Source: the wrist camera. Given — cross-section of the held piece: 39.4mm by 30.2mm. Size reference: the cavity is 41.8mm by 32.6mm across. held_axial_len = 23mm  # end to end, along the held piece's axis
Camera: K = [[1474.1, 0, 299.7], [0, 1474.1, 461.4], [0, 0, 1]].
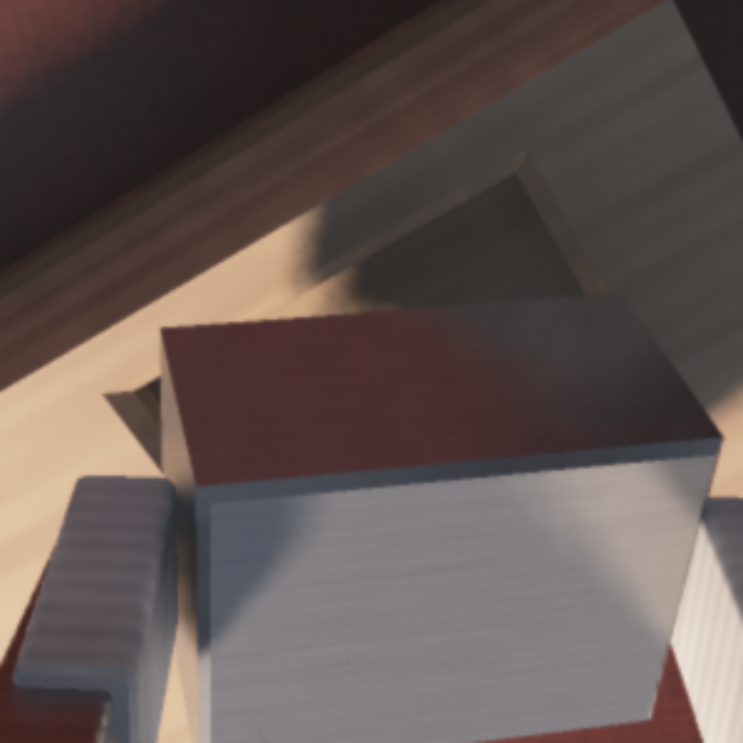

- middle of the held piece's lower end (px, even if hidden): (381,449)
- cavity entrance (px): (404,429)
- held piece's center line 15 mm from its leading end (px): (425,559)
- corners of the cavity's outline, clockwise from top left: (130,400), (518,179), (676,457), (309,639)
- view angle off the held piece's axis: 40°
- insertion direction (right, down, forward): [0.03, -0.48, 0.88]
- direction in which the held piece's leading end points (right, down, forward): [-0.20, -0.60, 0.78]
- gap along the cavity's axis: 1.03 cm
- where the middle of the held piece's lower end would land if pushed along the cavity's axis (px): (379,398)
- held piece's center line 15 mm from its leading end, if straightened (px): (385,538)

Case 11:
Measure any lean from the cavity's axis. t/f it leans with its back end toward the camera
false

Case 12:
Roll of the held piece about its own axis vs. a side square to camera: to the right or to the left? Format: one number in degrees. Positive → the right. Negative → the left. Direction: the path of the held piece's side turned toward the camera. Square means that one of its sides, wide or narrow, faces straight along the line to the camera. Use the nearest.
+21

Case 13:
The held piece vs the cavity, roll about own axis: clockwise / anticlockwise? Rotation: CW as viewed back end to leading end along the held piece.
clockwise

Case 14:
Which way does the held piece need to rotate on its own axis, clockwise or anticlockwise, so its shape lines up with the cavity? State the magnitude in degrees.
33° anticlockwise

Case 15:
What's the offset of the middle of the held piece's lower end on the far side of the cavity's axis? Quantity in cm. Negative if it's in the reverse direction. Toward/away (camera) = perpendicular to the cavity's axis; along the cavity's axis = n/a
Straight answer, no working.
-0.35

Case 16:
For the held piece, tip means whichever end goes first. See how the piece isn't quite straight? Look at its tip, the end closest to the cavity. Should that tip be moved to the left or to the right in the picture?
Right

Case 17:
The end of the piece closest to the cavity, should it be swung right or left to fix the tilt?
It should be swung right.
